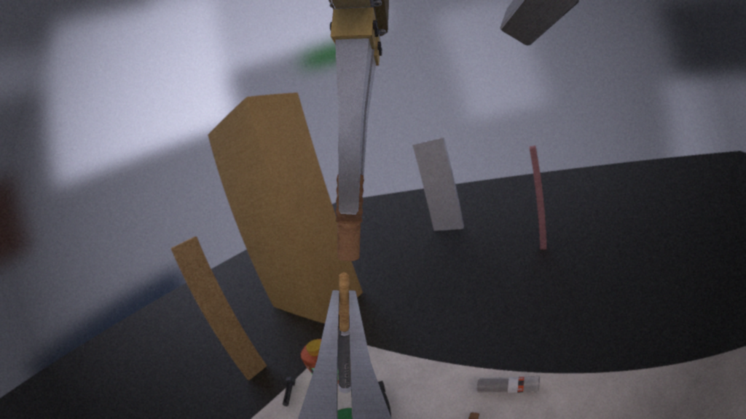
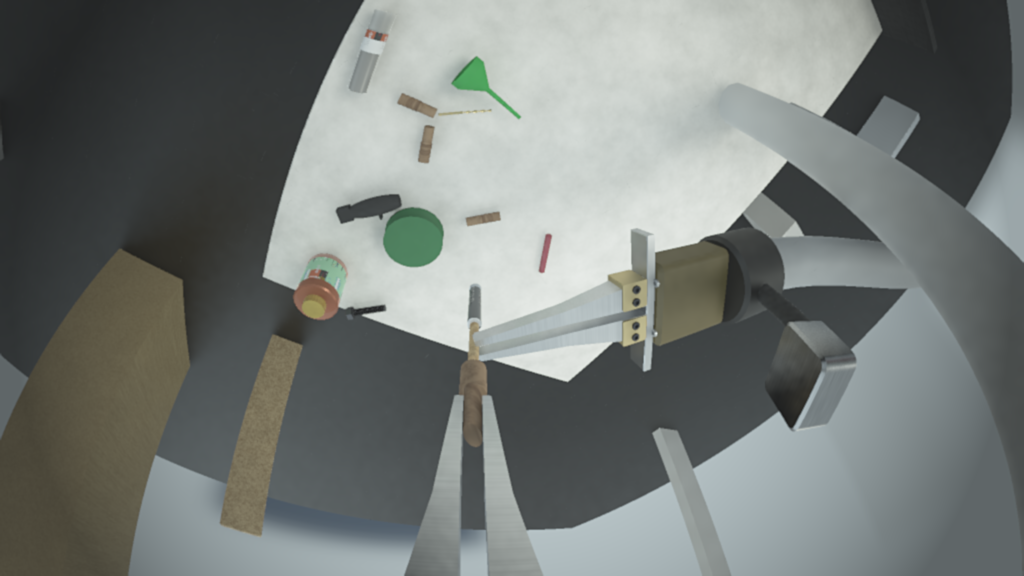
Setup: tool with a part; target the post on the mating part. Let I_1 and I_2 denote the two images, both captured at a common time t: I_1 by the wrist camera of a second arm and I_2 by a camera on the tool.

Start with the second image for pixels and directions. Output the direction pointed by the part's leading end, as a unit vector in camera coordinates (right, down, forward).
[-0.08, -0.37, 0.92]
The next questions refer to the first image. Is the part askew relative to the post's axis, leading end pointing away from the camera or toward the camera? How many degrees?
0 deg
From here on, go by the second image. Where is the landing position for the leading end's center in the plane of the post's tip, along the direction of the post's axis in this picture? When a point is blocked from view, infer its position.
[473, 357]
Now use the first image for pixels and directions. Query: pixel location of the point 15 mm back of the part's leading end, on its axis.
[348, 231]
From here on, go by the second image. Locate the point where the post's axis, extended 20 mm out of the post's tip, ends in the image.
[473, 384]
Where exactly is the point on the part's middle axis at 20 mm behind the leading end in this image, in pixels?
[473, 394]
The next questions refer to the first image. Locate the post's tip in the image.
[344, 273]
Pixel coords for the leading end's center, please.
[348, 257]
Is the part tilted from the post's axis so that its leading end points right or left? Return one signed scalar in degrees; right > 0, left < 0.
0
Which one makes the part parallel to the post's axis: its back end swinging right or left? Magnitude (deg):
0 deg
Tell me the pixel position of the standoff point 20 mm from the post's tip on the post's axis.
[344, 240]
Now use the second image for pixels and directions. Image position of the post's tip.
[473, 361]
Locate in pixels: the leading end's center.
[473, 369]
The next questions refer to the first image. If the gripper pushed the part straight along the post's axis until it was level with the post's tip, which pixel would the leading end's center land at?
[348, 274]
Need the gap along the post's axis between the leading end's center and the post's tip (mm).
10
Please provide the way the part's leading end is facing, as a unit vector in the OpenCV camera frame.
[-0.04, 0.98, 0.19]
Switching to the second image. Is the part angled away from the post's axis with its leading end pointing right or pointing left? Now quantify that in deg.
0 deg
